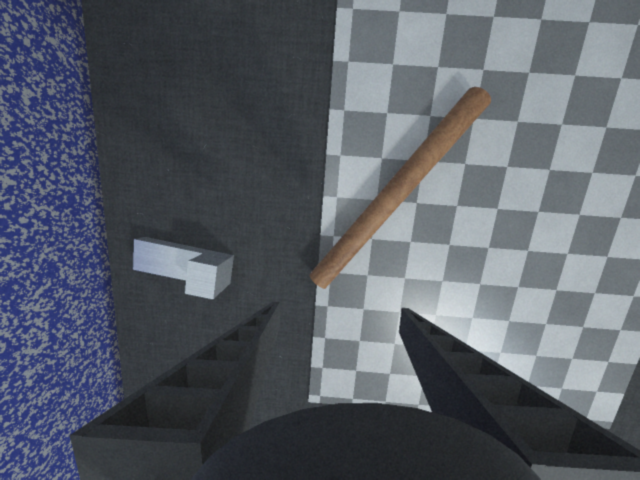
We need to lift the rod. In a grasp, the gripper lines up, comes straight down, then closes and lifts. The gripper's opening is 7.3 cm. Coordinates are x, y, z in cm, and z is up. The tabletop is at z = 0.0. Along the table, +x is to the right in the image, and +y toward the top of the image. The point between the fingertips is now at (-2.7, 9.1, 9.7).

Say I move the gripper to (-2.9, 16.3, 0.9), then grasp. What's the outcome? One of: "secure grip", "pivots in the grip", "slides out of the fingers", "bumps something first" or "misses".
bumps something first

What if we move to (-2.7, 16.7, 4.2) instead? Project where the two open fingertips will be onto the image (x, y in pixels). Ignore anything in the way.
(290, 188) and (384, 191)

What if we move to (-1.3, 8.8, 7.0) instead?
(307, 298) and (407, 303)

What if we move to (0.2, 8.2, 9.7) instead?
(327, 329) and (447, 334)

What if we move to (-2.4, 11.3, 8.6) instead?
(286, 274) and (401, 279)
